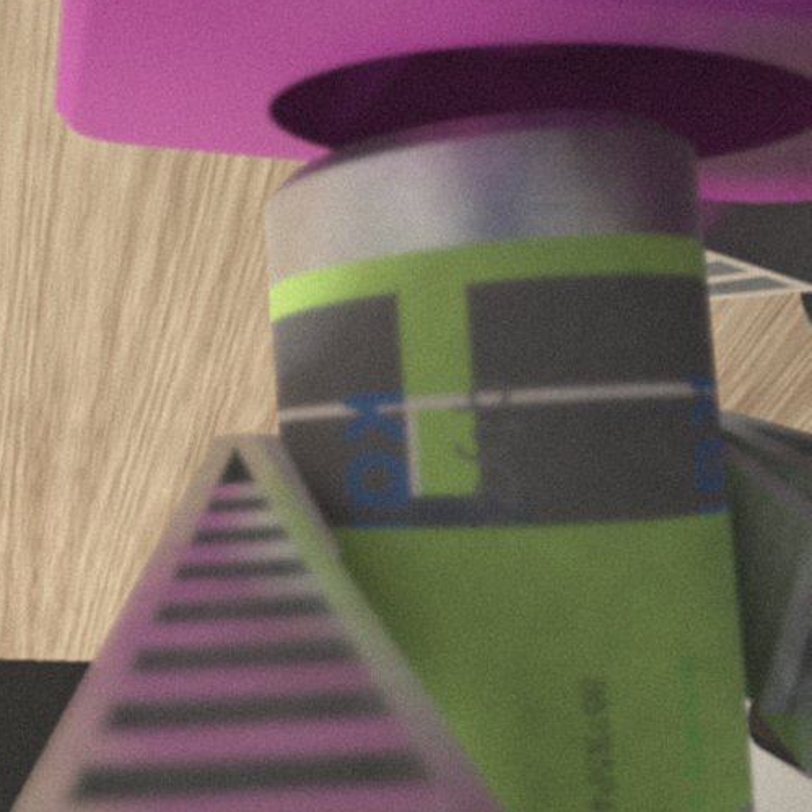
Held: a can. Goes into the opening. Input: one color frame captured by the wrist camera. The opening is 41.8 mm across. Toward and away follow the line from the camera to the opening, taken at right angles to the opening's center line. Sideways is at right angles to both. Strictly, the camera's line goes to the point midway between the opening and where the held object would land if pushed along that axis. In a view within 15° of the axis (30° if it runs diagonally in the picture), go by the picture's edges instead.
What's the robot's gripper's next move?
Tilt the can's back end 10° left, pivoting on its leading end. Shift the can 4.4 mm right and 4.3 mm closer to the camera. Then guide it straight in.
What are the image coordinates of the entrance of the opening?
[523, 120]
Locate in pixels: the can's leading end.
[463, 166]
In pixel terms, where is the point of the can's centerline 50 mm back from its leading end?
[508, 744]
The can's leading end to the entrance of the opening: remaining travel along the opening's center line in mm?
3.0 mm
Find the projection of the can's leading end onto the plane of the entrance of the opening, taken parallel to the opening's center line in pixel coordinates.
[467, 132]
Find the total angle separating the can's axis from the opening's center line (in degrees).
10°
